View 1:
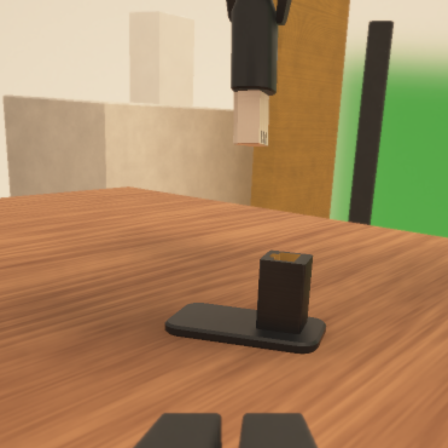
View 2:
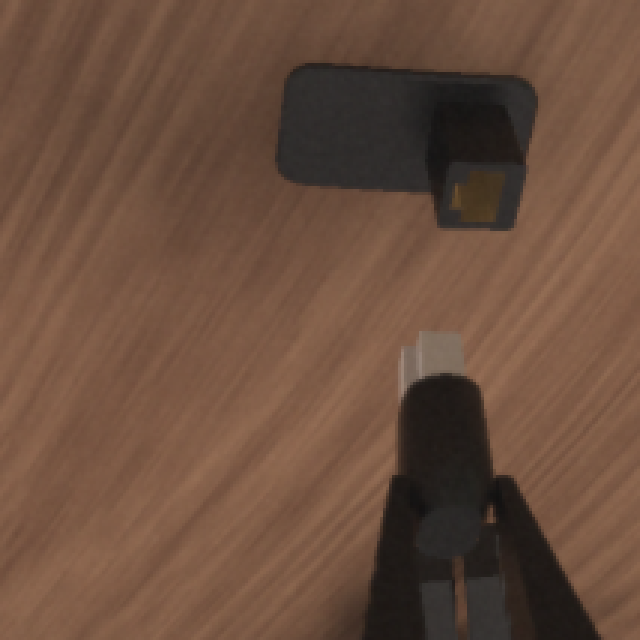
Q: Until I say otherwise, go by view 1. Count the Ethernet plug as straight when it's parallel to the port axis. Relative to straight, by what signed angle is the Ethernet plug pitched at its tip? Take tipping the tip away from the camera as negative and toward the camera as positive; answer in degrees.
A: +6.4°

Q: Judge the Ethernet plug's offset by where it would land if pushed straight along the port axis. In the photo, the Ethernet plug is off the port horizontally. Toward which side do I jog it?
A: The right side

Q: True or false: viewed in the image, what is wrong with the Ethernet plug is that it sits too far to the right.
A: False

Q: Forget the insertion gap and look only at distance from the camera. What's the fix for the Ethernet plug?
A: Move it away from the camera.

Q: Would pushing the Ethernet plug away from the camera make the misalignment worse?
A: No

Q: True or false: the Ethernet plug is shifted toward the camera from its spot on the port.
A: True

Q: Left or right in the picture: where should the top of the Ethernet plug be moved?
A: Right
